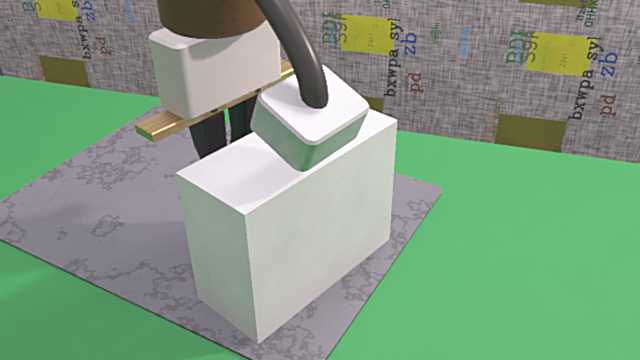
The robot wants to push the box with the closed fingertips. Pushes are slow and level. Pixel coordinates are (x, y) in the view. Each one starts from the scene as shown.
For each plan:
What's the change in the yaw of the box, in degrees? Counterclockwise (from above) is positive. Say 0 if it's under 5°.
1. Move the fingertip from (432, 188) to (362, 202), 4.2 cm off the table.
10
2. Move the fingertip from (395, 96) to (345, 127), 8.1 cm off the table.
0
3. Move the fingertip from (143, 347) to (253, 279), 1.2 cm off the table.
0
